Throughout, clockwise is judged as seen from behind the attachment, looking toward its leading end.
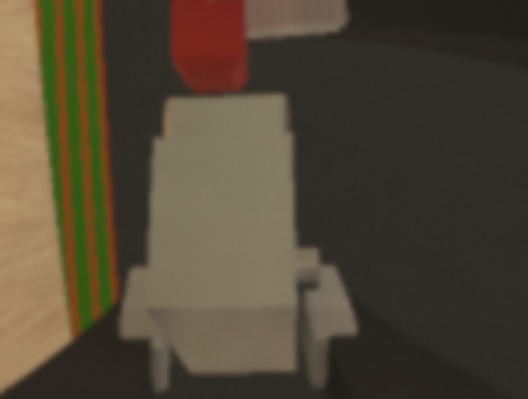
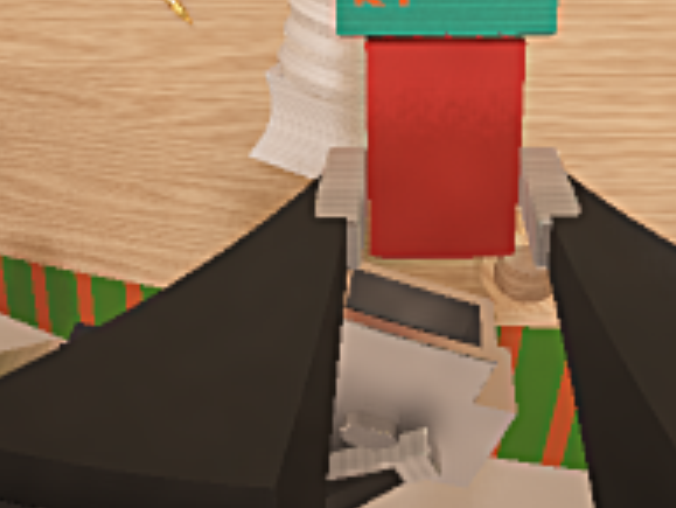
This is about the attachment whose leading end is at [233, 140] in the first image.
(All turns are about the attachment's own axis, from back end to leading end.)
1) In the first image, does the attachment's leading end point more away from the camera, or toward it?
away

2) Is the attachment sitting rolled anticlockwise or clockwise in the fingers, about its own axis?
anticlockwise
